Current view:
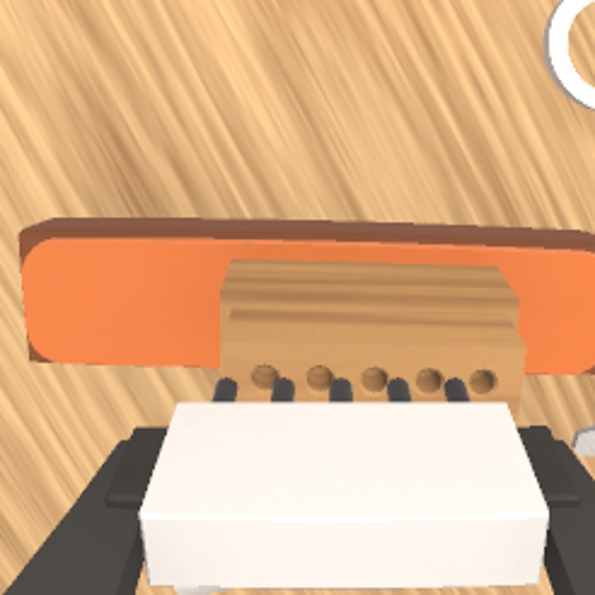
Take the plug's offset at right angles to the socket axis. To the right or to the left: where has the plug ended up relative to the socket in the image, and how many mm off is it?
To the left, 4.9 mm
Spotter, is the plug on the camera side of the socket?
Yes
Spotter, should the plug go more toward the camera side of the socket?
No
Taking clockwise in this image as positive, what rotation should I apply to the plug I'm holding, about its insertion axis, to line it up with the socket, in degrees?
+2°
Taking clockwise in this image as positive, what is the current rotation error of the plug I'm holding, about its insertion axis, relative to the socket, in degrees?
-2°
